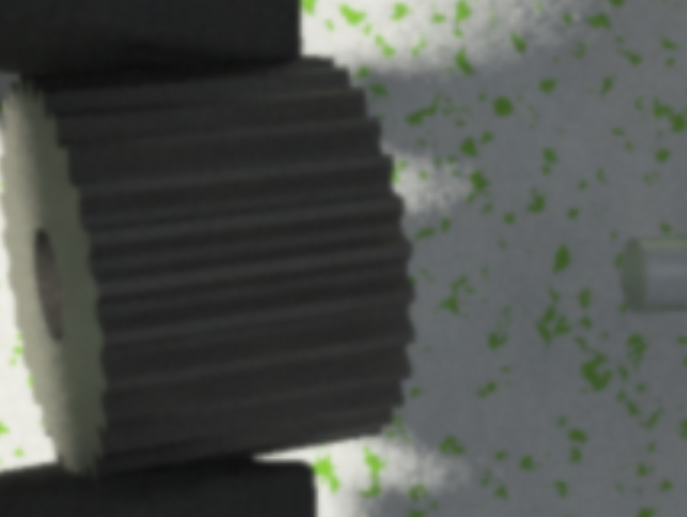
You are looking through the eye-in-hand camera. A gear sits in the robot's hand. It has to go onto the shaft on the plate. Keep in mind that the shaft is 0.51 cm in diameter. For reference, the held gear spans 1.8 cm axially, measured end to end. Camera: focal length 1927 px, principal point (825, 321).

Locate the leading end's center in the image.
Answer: (341, 247)

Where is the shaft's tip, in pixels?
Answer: (633, 275)

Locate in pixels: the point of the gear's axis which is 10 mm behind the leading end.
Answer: (181, 267)

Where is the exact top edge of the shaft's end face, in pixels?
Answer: (632, 237)

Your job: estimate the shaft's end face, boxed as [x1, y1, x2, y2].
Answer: [620, 237, 647, 313]

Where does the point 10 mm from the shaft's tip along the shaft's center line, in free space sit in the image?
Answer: (489, 279)

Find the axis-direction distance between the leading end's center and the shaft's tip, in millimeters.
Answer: 19.5 mm

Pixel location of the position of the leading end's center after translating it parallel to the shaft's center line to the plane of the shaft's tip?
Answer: (632, 241)

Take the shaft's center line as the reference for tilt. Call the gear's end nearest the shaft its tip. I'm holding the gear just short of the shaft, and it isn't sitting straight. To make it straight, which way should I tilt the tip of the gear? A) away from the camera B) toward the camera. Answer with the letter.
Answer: B

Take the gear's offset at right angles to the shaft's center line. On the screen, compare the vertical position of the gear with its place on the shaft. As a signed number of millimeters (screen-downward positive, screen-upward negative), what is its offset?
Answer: -2.3 mm

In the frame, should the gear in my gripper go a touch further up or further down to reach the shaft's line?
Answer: down
